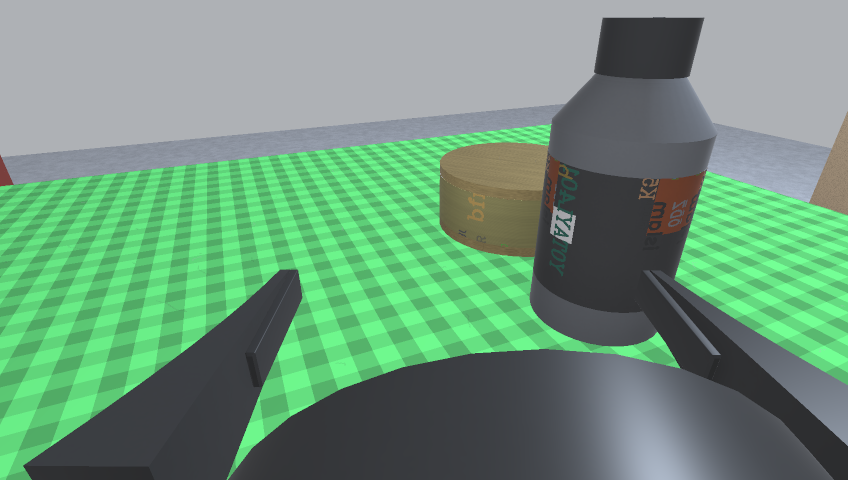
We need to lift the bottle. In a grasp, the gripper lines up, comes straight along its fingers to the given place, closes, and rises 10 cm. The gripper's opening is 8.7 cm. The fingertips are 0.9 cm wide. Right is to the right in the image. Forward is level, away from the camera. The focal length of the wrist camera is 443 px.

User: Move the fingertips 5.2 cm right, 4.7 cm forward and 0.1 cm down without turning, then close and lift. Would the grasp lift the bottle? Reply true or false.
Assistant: true

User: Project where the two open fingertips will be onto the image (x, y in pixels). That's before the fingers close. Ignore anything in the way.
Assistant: [481, 213] and [727, 213]

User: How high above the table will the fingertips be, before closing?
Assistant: 4.4 cm
